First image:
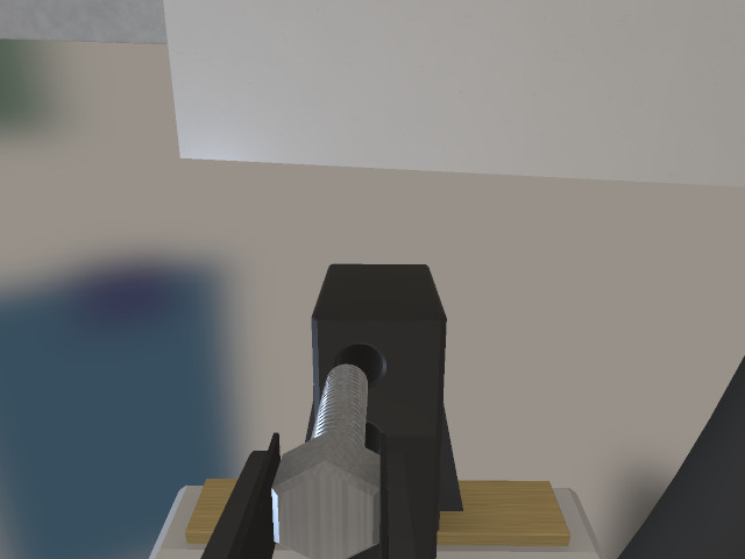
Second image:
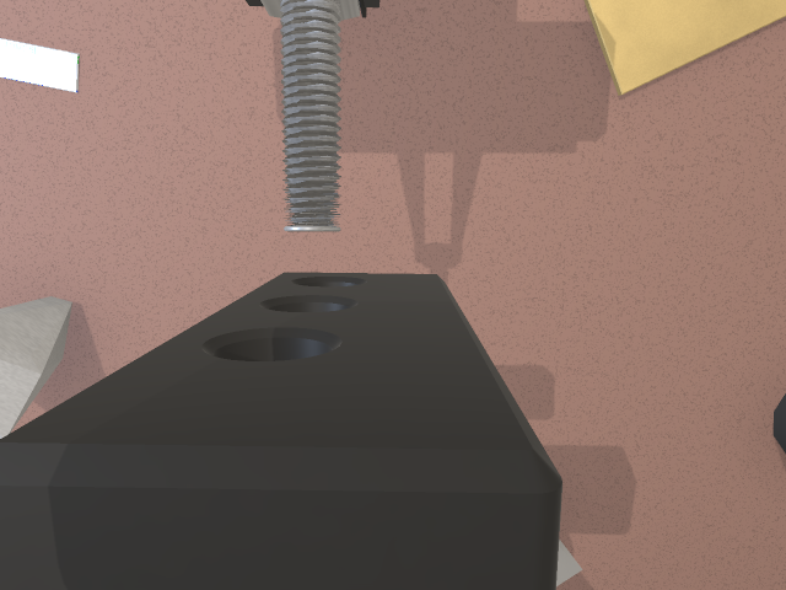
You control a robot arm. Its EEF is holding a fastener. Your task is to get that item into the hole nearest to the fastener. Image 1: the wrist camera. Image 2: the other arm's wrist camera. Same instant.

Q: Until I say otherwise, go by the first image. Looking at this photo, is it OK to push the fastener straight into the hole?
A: No. Tilt the fastener's back end 3 degrees away from the camera, pivoting on its tip. Move the fastener 2.7 mm right. Then push it straight in.
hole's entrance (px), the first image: (360, 366)
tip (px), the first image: (346, 383)
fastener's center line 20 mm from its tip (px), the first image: (340, 427)
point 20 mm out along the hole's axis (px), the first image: (356, 409)
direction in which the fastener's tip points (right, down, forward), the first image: [0.01, -0.22, 0.97]
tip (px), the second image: (312, 231)
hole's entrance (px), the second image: (329, 281)
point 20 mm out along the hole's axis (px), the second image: (328, 162)
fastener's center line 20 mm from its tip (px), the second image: (311, 110)
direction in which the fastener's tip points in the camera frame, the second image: [0.00, 1.00, 0.09]
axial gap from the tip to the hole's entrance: 8.5 mm
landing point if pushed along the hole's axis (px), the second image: (313, 281)
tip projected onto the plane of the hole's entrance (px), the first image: (348, 366)
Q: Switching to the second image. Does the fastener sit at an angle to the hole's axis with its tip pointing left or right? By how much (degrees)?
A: 0 degrees
